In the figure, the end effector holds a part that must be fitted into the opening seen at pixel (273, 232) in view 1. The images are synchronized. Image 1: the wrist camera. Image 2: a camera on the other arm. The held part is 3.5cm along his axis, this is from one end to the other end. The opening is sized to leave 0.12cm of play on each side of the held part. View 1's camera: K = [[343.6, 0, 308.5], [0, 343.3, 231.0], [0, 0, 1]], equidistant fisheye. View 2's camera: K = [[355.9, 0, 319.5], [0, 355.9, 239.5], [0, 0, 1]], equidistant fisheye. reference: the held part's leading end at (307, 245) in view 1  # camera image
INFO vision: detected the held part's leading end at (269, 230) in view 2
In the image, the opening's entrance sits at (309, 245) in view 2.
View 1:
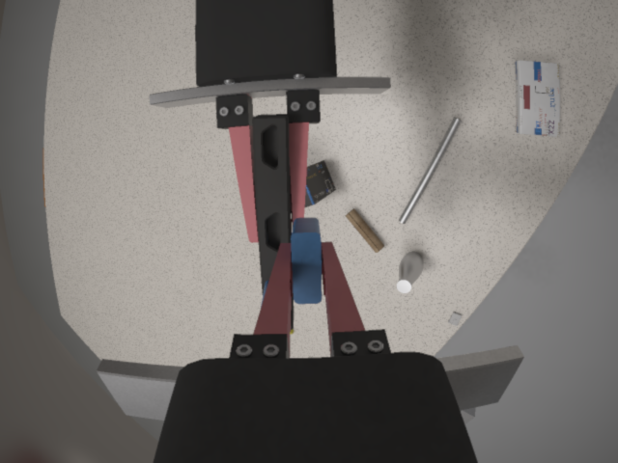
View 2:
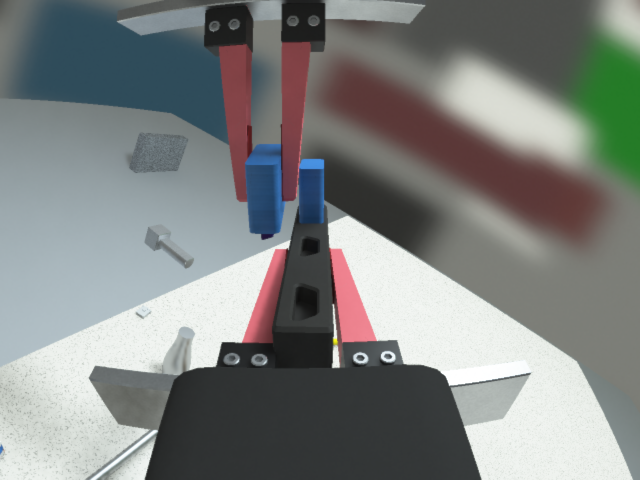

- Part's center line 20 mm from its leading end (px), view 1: (307, 257)
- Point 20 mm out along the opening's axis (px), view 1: (269, 248)
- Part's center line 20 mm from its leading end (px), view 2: (267, 188)
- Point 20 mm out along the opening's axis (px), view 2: (309, 200)
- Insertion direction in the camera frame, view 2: [-0.01, 0.93, 0.36]
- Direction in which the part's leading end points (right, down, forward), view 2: [-0.02, 0.88, 0.48]
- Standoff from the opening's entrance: 5.0 mm
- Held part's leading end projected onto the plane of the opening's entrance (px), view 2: (269, 240)
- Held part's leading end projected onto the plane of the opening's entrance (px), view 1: (307, 241)
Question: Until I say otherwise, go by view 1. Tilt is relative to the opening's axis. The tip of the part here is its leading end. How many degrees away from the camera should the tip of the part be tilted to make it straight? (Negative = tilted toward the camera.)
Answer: -7°
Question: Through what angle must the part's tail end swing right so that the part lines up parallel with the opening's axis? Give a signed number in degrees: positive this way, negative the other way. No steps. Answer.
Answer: 2
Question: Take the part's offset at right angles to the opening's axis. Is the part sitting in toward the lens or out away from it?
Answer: out
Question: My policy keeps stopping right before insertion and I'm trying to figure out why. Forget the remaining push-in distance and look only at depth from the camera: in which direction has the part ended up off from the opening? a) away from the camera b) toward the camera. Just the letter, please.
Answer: a
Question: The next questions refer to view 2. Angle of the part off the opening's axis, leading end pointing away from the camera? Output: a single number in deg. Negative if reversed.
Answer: 7
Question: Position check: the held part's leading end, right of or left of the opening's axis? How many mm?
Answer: 17.5 mm left
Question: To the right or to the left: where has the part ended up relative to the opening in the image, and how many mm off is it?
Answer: To the left, 17.5 mm
